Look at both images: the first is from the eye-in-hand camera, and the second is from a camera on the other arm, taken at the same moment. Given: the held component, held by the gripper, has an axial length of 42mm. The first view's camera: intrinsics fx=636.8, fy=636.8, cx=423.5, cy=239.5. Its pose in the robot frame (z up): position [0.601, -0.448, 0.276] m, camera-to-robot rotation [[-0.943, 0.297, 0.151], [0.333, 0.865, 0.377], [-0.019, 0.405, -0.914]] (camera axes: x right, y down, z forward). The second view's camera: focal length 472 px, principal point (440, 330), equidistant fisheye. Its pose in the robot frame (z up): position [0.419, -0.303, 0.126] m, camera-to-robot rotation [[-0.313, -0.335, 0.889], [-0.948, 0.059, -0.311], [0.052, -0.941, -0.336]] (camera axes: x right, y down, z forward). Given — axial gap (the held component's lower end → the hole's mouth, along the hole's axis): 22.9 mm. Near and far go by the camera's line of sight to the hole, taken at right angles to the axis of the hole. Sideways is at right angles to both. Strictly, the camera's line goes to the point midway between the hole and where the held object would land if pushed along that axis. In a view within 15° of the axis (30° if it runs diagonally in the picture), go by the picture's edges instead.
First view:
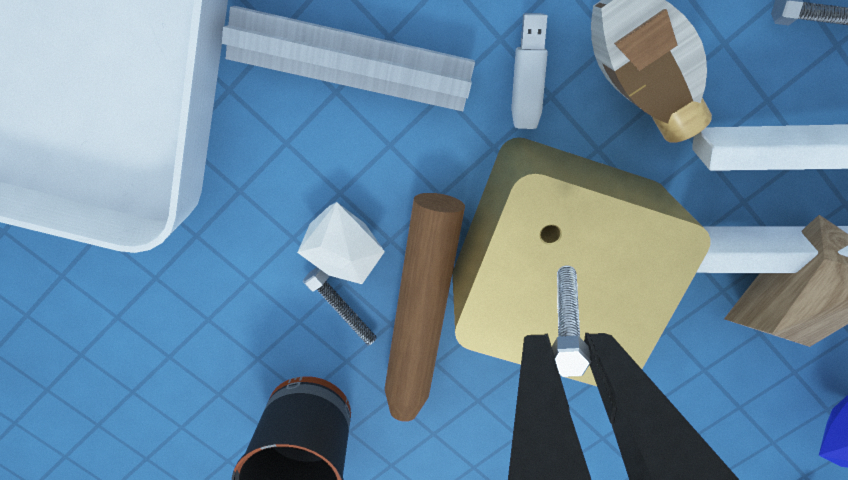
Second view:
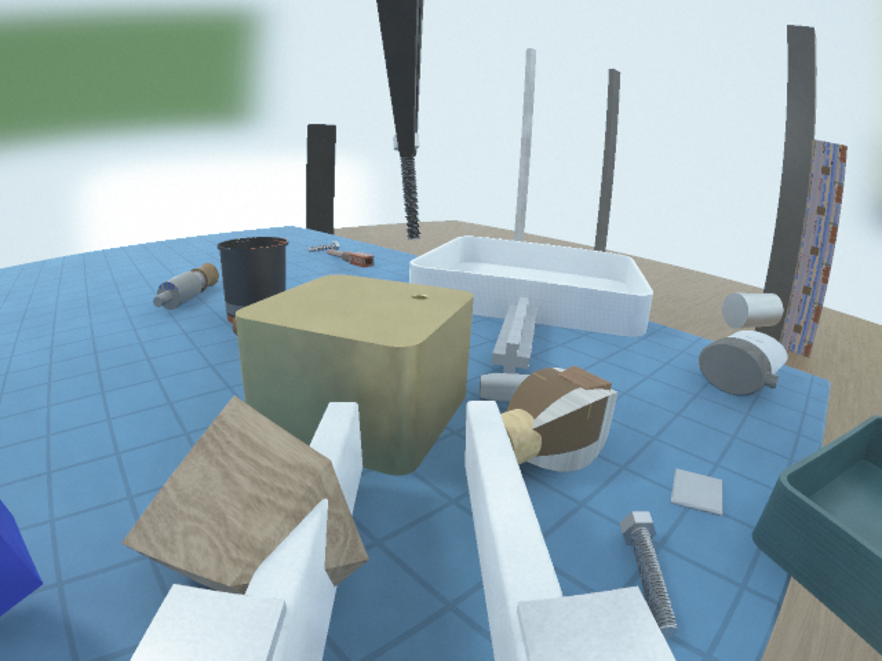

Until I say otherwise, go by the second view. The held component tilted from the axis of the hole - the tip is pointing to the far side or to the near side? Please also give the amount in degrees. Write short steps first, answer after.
If it were straight, the held component would be seen about 81° from end-on
It's seen about 90° from end-on
Its tail end leans 90 - 81 = 9° to the far side, so its tip points to the near side
Answer: Near side, 9 deg
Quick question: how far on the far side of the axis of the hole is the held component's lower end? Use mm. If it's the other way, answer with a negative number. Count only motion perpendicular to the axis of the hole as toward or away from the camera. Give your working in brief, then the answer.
The second view: tip at (414, 240), hole at (419, 296)
The first view: tip at (566, 272), hole at (550, 234)
Let g be the gap along the axis, d the offset away from the second view's camera, and s the offset to the right in the second view
s ≈ -3.0 mm
In the second view it looks 21.7 mm out along the axis: 0.96 g + 0.27 d = 21.7
In the first view it looks 0.1 mm across the axis (right is positive): -0.93 d + 0.36 s = 0.1
Solving: g = 23.0 mm, d = -1.3 mm
Answer: -1.3
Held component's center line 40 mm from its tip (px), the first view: (570, 360)
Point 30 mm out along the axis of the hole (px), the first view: (567, 274)
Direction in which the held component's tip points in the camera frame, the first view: [0.17, -0.52, 0.84]
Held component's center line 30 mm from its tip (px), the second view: (407, 163)
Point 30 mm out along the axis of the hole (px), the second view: (422, 221)
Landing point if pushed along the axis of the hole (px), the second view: (412, 297)
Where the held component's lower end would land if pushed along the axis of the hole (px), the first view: (554, 242)
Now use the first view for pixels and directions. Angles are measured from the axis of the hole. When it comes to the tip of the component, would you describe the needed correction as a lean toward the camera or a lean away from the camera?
Away
